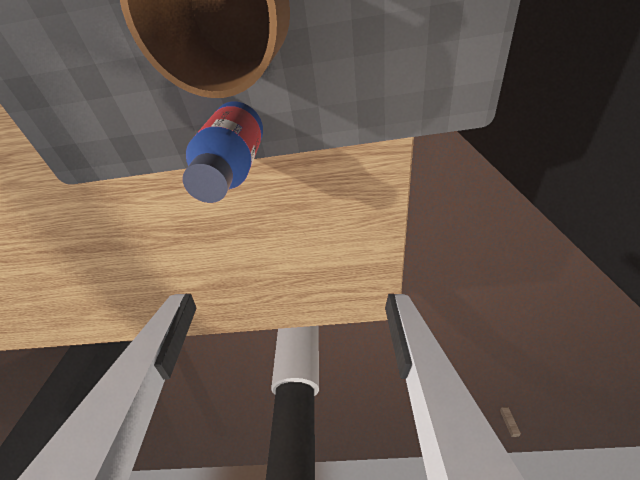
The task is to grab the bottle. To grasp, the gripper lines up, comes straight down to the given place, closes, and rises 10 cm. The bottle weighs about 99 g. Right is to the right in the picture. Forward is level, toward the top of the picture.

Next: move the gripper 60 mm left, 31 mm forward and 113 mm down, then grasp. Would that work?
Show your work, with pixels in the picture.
Open fingertips: (142, 129) and (267, 130)
Their height above the table: 85 mm
Way in: clear.
Between the pads: nothing. They close 6 mm to the side of it.
Answer: No

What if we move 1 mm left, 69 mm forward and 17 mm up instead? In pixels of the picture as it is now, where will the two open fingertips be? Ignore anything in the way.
(81, 159) and (437, 162)

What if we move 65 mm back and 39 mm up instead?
(205, 463) and (381, 462)
